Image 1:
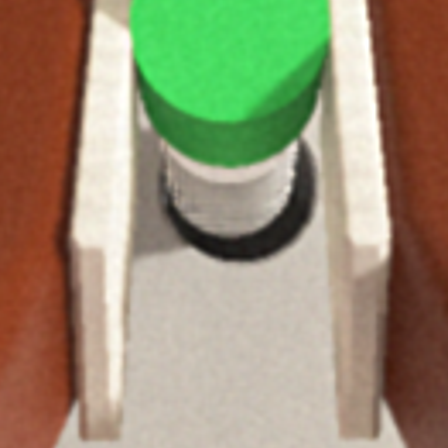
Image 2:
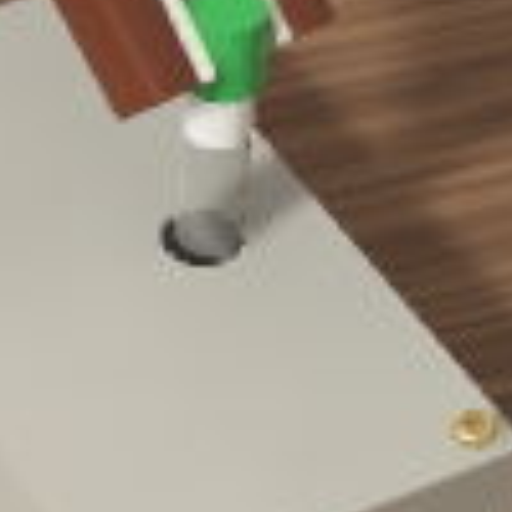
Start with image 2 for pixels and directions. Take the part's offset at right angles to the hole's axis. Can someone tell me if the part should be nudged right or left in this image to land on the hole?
It should be nudged left.
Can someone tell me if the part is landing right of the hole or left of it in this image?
It's landing right of it.
